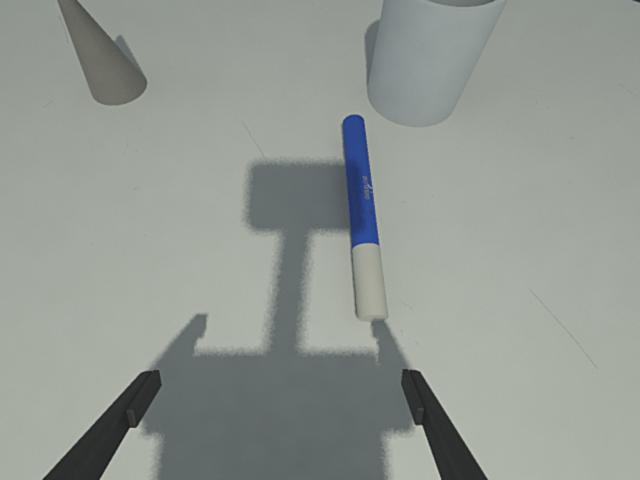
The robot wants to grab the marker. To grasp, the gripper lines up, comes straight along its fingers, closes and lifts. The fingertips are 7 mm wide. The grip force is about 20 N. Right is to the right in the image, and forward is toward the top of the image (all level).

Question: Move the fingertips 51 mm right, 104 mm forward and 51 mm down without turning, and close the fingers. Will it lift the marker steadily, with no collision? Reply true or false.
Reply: true

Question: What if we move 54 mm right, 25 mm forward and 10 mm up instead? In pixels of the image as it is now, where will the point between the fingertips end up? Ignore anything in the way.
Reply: (435, 298)

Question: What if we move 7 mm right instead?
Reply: (302, 376)

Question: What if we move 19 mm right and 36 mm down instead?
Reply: (330, 381)

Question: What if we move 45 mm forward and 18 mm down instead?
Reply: (290, 272)

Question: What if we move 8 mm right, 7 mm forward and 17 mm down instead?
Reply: (306, 359)

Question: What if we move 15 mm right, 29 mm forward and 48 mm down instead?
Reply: (320, 323)

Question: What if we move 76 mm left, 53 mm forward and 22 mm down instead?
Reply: (130, 258)
